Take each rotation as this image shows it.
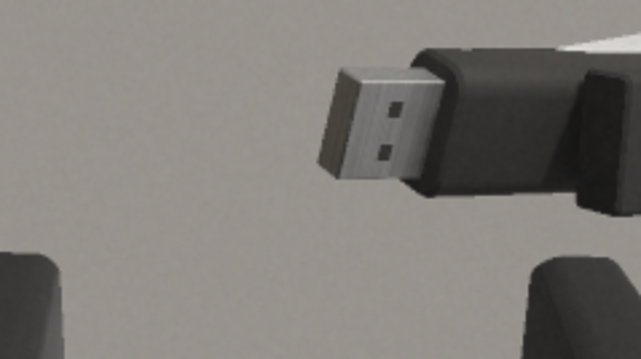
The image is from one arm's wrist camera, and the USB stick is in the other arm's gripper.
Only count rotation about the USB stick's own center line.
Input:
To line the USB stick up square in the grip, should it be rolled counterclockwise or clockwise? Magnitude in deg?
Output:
counterclockwise, 14°
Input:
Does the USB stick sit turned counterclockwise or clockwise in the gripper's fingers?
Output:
clockwise
